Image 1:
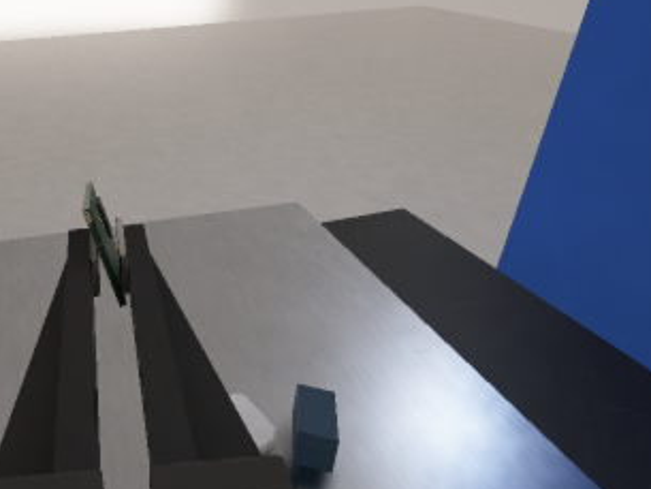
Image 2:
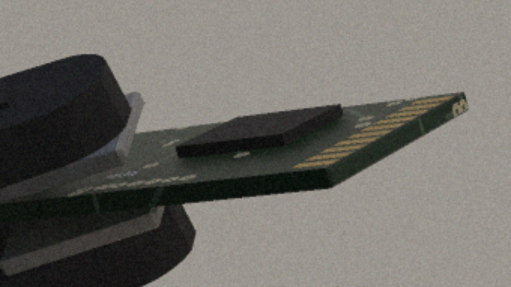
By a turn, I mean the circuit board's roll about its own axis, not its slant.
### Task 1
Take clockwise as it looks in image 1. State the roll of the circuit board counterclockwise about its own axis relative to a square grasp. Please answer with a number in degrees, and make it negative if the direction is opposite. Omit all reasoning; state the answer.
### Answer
17

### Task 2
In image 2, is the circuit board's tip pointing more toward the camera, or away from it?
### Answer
Toward
